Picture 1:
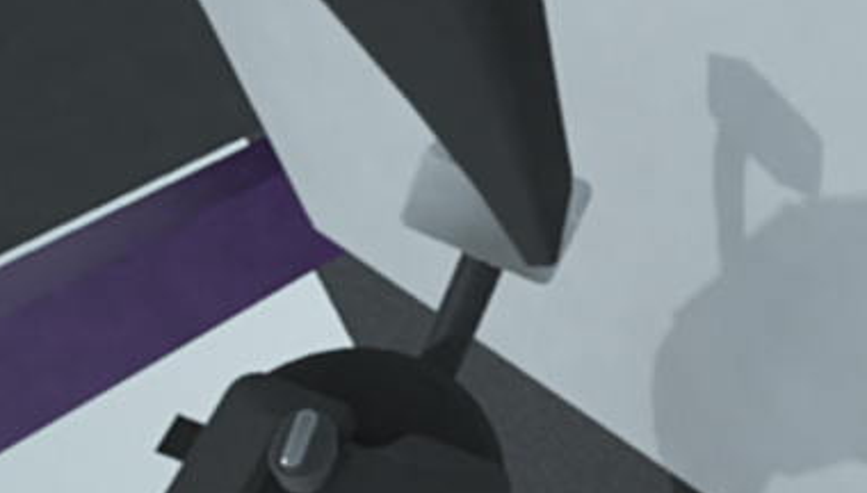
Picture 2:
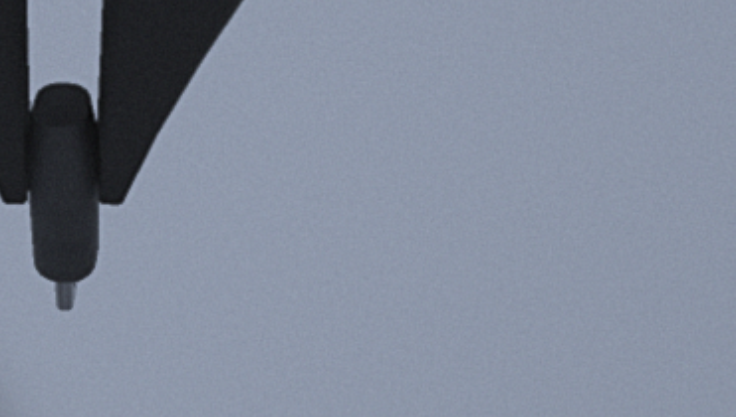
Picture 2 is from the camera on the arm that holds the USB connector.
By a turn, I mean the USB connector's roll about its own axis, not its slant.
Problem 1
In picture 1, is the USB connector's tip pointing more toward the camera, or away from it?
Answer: Toward

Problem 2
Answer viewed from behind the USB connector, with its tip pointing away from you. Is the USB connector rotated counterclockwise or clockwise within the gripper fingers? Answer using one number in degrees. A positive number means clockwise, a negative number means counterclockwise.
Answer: 9

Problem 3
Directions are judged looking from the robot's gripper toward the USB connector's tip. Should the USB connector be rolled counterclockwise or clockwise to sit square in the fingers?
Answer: Counterclockwise

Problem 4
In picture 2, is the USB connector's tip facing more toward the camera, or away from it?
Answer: Away
